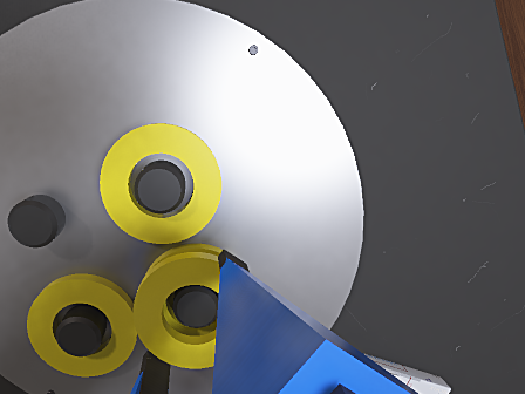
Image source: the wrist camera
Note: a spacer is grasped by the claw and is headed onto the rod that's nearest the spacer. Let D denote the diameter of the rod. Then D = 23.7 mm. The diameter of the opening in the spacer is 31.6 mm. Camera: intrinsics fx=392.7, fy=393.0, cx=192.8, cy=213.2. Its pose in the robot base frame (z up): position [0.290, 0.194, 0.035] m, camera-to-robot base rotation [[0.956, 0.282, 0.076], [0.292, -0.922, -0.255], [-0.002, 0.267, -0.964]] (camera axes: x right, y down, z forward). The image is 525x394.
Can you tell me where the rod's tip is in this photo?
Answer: (196,309)

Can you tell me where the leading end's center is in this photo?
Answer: (194,307)

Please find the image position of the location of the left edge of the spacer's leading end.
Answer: (135,307)

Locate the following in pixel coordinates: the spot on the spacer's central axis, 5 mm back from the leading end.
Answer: (194,312)

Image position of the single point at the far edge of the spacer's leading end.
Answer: (195,359)

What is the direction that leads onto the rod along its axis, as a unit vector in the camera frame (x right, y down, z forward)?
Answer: [0.00, -0.27, 0.96]

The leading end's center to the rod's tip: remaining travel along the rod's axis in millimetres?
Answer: 2.9 mm

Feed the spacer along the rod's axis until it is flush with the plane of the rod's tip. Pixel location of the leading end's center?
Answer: (194,304)

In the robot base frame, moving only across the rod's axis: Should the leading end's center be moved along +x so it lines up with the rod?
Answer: Yes

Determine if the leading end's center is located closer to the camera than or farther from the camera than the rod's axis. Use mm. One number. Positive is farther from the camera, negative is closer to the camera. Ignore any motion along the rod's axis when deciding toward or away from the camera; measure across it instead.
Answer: -2.5

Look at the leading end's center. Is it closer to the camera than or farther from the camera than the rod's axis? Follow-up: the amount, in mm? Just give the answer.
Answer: 2.5 mm closer

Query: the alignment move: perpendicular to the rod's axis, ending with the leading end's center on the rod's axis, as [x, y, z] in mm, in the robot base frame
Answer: [1.5, -2.2, 0.0]

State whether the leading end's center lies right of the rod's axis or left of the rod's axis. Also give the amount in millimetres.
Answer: 0.7 mm left
